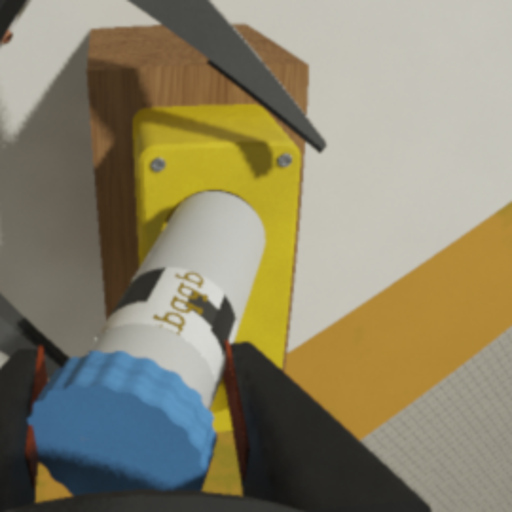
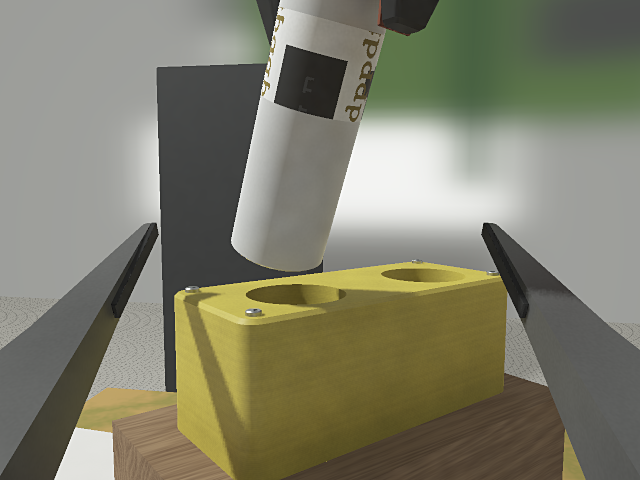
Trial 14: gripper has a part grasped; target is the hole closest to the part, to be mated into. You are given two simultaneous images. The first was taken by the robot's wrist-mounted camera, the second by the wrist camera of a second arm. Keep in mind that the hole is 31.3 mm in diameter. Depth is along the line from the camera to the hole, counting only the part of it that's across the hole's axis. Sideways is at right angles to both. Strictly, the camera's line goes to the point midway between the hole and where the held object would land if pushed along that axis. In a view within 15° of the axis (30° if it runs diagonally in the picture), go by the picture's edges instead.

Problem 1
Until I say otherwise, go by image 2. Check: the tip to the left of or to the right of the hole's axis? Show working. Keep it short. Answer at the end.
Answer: Tip at (276, 251), hole at (296, 293)
Gap along the axis ≈ 13.7 mm
Pushed straight in, it lands at (276, 296)
Its miss has a component of 19.5 px left
Scale that way ≈ 3.27 px/mm
Offset = 19.5 / 3.27 = 6.0 mm
Answer: Left

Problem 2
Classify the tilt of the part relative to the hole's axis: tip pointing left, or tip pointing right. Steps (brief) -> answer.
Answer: Tip at (276, 251)
50 mm back along its center line: (316, 84)
If it were straight, that would be at (275, 80)
The difference has a component of 40.4 px right
At about 3.6 px/mm, that's 40.4 / 3.6 = 11.2 mm
Its rear end leans asin(11.2 / 50) = 13° that way, so its tip points left
Answer: Left

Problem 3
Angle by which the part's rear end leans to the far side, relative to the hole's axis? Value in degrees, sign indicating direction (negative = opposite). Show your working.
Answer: If it were straight, the part would be seen about 83° from end-on
It's seen about 66° from end-on
Its rear end leans 83 - 66 = 17° to the near side, so its tip points to the far side
Answer: -17

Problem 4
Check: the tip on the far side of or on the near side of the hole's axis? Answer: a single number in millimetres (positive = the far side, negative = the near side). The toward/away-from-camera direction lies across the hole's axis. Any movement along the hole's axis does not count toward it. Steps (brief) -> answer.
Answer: Image 2: tip at (276, 251), hole at (296, 293)
Image 1: tip at (217, 234), hole at (211, 236)
Let g be the gap along the axis, d the offset away from image 2's camera, and s the offset to the right in image 2
s ≈ -6.0 mm
In image 2 it looks 12.6 mm out along the axis: 0.98 g + 0.2 d = 12.6
In image 1 it looks 2.0 mm across the axis (right is positive): 0.62 d - 0.78 s = 2.0
Solving: g = 13.7 mm, d = -4.3 mm
Answer: -4.3
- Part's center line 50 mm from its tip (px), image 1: (171, 334)
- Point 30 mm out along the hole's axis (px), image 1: (227, 284)
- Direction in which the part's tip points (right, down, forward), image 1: [0.32, -0.59, 0.74]
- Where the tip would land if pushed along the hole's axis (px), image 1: (210, 214)
